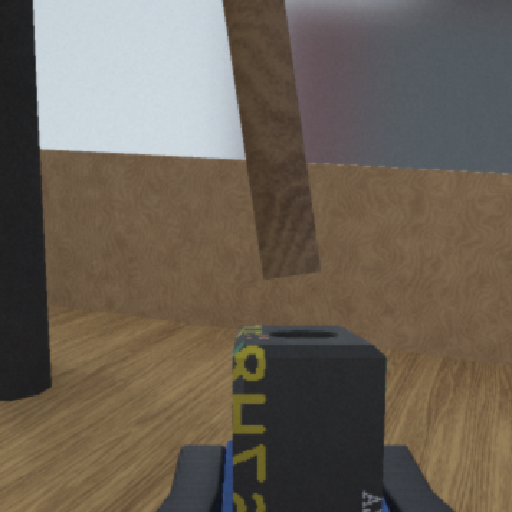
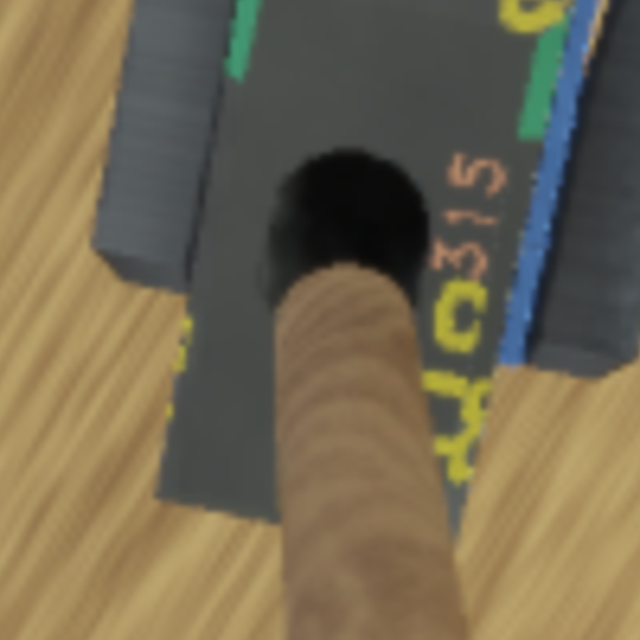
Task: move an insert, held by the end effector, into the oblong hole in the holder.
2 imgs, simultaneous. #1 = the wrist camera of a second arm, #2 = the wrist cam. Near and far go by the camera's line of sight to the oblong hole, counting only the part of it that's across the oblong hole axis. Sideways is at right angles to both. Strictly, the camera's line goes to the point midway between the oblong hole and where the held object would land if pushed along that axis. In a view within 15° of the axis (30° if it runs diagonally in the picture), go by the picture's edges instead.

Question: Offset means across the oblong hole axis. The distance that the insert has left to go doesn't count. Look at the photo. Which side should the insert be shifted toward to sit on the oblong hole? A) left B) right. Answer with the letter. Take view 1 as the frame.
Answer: B
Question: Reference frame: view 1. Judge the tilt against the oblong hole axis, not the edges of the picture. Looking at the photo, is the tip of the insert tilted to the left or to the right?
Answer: To the right.
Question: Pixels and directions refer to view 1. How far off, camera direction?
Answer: 3 mm too far from the camera.
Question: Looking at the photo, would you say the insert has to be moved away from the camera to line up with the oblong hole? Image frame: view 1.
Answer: No
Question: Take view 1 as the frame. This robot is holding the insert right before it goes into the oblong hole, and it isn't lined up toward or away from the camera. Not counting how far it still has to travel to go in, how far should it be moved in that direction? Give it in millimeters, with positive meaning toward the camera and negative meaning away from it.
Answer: +3 mm
